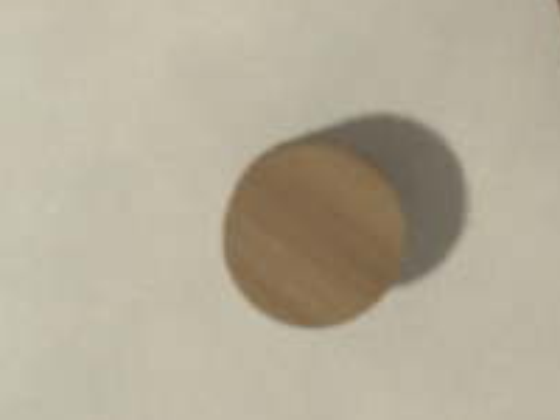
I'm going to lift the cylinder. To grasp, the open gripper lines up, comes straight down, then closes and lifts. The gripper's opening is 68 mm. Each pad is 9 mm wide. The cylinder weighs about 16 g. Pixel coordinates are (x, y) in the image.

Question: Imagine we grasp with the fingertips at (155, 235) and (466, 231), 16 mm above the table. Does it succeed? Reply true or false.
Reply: true
